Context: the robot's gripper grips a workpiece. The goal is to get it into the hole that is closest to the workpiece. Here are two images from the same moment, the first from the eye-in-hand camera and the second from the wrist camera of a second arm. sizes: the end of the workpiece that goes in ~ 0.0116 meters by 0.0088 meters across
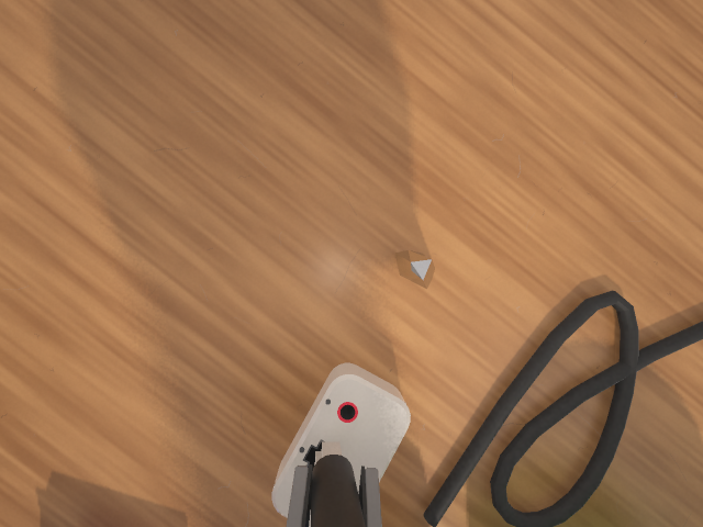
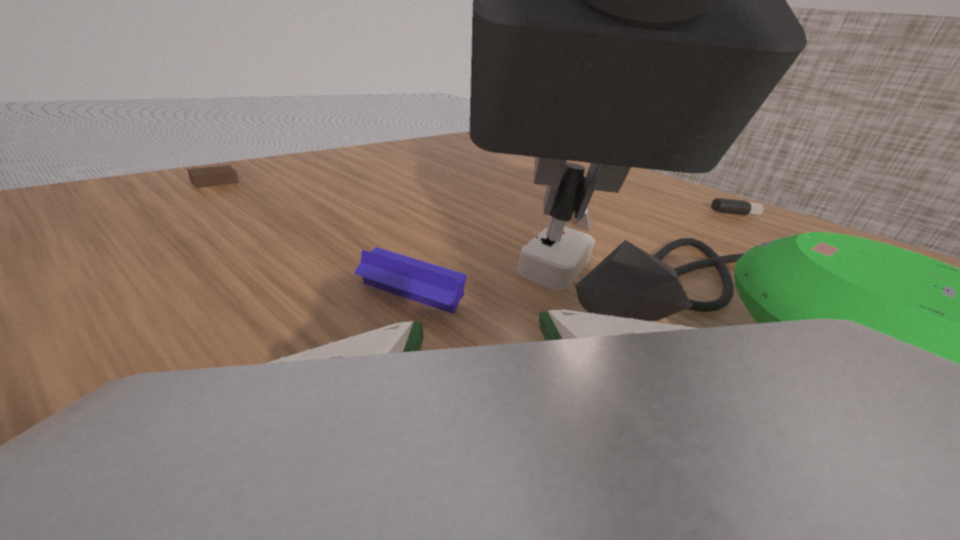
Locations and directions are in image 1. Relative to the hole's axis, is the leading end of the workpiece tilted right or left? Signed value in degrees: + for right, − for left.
-3.5
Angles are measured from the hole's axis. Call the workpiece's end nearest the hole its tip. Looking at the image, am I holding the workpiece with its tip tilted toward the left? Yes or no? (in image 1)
Yes
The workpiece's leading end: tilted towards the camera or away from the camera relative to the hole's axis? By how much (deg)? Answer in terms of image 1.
3.3° away
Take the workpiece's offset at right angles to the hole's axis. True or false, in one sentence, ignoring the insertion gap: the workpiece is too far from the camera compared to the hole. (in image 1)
False, it is not too far from the camera.
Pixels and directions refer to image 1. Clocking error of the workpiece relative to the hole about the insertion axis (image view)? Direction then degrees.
CCW 26.6 deg
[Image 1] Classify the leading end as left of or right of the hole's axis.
right
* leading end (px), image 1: [330, 457]
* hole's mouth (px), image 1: [321, 460]
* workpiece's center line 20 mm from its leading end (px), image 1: [333, 491]
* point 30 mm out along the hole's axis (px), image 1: [317, 522]
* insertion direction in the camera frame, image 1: [-0.05, 0.02, 1.00]
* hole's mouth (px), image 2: [548, 241]
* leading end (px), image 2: [553, 237]
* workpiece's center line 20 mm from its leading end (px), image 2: [562, 209]
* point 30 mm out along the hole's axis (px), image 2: [558, 198]
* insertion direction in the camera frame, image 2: [-0.12, 0.85, 0.51]
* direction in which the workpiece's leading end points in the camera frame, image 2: [-0.18, 0.87, 0.46]
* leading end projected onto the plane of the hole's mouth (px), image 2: [553, 240]
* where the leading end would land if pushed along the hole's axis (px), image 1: [330, 454]
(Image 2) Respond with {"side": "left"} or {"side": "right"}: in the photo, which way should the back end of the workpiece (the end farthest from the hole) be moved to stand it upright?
{"side": "left"}
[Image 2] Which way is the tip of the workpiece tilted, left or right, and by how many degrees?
Left, 2.8 degrees
